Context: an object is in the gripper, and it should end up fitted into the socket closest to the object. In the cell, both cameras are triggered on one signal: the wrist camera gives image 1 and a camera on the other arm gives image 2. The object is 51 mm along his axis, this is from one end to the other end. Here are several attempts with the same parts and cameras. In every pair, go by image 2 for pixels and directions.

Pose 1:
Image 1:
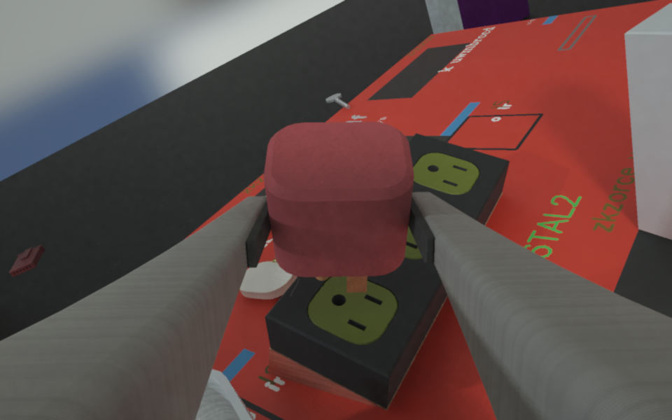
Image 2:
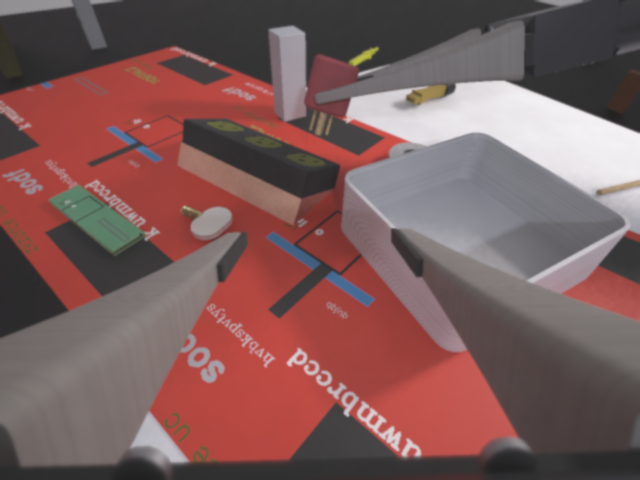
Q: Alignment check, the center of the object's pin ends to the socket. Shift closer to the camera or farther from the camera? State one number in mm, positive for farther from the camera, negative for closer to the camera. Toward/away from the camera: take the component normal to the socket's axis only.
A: 4.3
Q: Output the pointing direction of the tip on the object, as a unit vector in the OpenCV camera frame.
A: [-0.27, 0.85, 0.44]
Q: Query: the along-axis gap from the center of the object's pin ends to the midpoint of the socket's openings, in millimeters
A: 22.8

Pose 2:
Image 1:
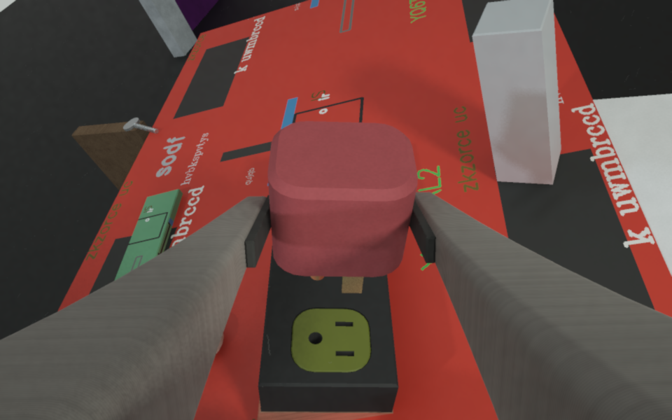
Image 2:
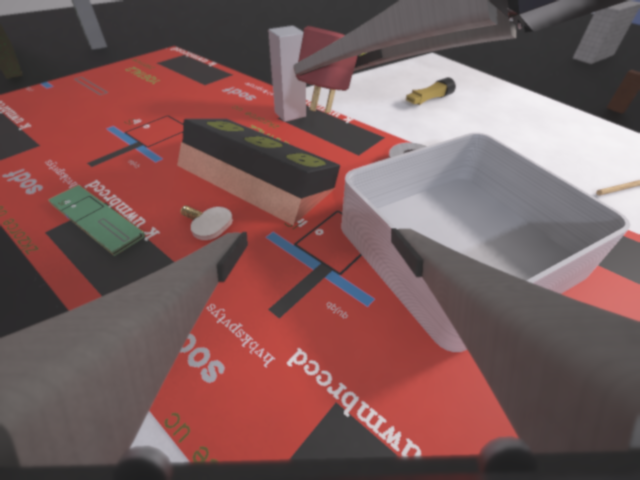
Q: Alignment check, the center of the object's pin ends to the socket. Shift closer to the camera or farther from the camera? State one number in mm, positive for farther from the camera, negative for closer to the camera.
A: 0.0
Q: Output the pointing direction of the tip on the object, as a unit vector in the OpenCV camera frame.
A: [-0.23, 0.86, 0.45]
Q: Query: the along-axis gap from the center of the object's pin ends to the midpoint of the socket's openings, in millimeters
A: 38.0

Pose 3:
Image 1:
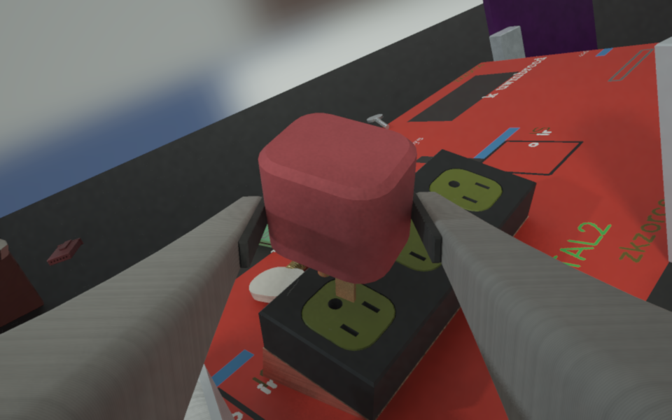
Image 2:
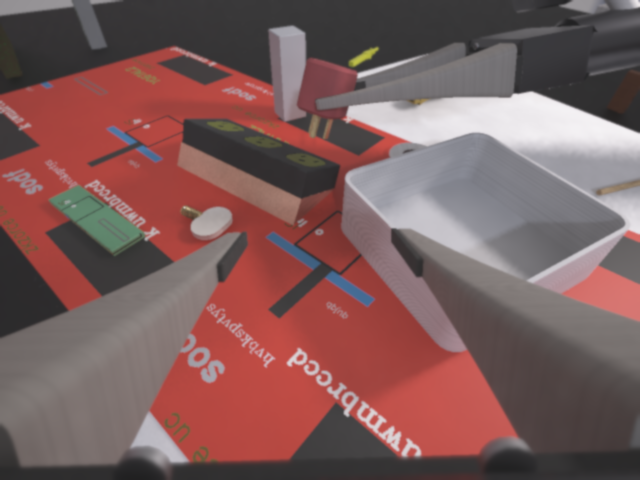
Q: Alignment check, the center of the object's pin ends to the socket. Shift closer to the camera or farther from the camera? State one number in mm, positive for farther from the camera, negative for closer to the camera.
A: 2.0
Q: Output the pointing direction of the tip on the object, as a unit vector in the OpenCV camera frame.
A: [-0.26, 0.86, 0.45]
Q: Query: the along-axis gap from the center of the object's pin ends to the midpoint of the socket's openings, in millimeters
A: 19.5
